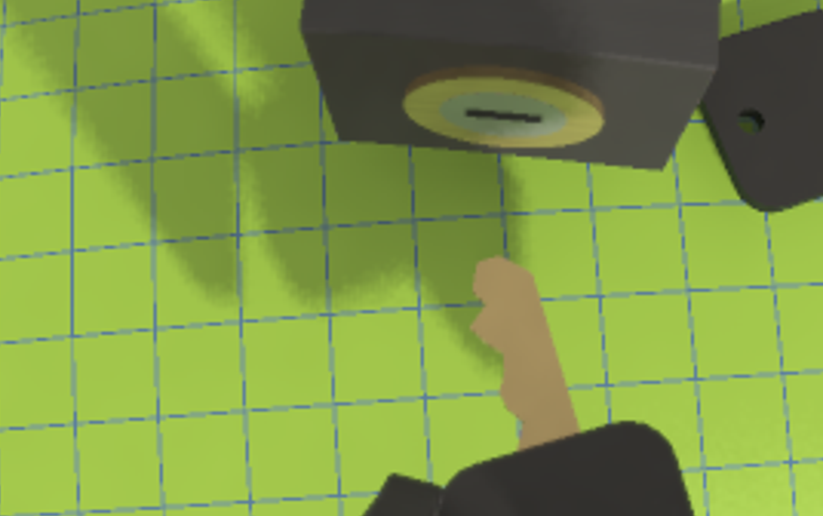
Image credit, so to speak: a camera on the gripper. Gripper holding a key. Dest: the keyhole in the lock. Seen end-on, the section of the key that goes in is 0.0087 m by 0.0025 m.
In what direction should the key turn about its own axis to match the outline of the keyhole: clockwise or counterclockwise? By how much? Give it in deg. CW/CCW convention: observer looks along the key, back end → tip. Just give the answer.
Clockwise, 2°
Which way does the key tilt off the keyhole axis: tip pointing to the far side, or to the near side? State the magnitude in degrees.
Far side, 2°
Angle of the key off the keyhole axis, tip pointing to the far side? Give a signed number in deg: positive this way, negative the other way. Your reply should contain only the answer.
+2
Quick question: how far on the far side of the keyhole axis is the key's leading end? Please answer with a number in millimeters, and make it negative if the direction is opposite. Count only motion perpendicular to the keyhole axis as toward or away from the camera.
+4.2
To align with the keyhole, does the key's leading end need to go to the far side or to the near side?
Near side
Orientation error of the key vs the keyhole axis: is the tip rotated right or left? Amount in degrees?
Left, 22°
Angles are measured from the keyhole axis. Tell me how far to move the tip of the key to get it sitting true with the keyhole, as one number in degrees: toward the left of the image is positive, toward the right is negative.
-22°
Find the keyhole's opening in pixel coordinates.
[503, 115]
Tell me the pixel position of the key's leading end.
[488, 261]
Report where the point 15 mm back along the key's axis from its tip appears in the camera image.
[525, 385]
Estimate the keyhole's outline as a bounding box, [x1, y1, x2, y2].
[464, 107, 542, 123]
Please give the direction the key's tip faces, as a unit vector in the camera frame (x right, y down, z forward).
[-0.29, -0.95, 0.09]
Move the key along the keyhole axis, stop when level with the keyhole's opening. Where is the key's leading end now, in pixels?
[502, 127]
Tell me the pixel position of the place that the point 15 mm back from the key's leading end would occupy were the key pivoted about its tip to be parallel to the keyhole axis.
[476, 390]
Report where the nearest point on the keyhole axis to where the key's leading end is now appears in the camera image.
[489, 253]
